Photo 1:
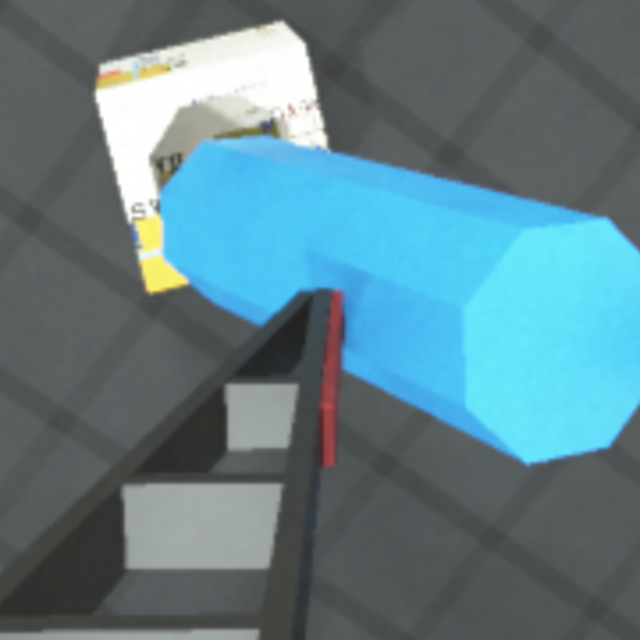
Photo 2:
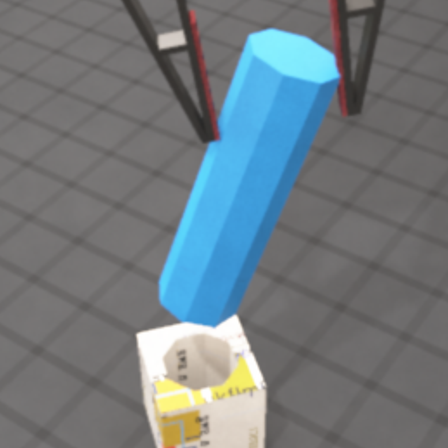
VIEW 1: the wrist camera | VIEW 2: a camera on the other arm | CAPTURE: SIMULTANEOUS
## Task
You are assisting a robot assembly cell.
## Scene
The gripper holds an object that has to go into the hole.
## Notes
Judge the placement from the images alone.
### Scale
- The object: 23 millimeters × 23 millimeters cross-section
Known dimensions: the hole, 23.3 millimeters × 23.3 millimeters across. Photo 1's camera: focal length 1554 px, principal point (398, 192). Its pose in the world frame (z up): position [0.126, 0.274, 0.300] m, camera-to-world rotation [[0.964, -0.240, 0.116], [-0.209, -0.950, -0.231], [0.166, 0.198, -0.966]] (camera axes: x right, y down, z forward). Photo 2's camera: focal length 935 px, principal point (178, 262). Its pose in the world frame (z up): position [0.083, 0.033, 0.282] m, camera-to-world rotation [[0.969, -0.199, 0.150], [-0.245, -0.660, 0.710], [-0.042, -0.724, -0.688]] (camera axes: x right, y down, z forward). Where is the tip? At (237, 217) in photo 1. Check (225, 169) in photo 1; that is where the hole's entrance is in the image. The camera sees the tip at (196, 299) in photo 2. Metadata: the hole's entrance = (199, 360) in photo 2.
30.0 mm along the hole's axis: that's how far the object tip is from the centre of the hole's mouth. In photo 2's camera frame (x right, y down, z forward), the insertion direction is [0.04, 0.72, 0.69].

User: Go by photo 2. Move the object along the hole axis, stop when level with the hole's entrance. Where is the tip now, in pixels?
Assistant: (199, 363)

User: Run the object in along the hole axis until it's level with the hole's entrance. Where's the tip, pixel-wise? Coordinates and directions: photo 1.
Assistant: (225, 178)

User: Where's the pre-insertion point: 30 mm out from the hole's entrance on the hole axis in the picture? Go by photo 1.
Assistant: (237, 207)

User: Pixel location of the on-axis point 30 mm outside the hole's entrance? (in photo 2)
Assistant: (197, 295)

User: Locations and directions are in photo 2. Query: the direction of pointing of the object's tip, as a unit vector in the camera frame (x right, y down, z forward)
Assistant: [-0.28, 0.74, 0.62]

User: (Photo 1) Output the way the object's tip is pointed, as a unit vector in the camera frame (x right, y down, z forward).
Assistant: [-0.47, -0.13, 0.87]

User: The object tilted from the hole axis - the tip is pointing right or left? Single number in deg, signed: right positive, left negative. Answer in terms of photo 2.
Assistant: -19

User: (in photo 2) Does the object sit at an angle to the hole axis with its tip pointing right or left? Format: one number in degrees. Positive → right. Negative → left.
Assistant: -19

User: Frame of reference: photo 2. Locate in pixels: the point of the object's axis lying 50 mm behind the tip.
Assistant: (250, 165)

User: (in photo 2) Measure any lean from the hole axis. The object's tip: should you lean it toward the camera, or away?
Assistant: away

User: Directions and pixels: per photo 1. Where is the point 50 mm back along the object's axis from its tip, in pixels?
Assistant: (402, 279)

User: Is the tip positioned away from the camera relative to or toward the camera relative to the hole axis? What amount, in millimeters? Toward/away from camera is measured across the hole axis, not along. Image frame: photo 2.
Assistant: Toward, 1.5 mm

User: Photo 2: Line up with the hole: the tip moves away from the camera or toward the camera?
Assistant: Away

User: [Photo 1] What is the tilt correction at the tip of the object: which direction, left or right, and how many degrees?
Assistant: Right, 19°
